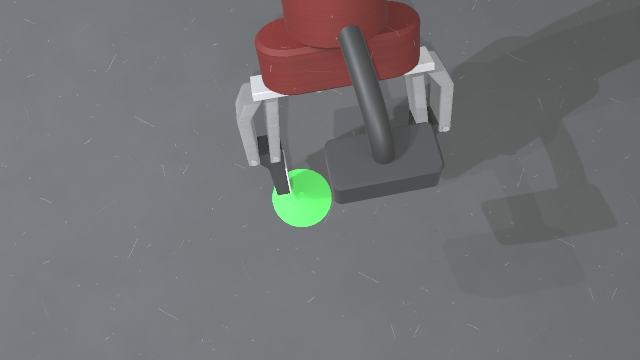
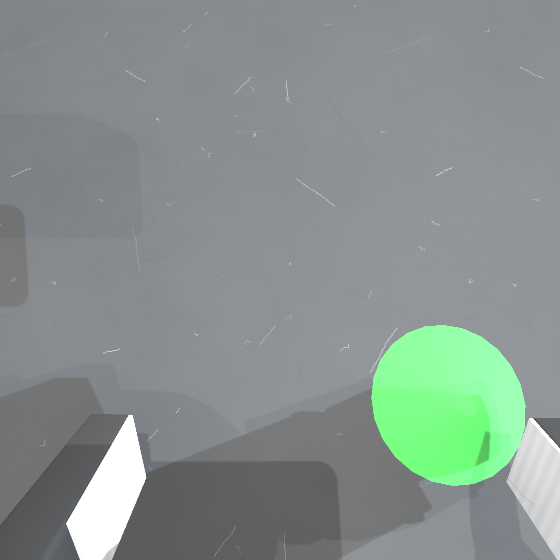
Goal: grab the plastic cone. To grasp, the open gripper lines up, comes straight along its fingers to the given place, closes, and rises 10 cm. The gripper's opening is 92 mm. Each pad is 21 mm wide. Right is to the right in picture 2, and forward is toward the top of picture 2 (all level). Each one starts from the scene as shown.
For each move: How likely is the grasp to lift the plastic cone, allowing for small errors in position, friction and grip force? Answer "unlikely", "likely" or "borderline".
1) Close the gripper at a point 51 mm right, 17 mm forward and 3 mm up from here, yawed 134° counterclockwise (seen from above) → unlikely
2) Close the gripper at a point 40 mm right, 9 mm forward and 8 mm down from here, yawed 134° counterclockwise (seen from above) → unlikely
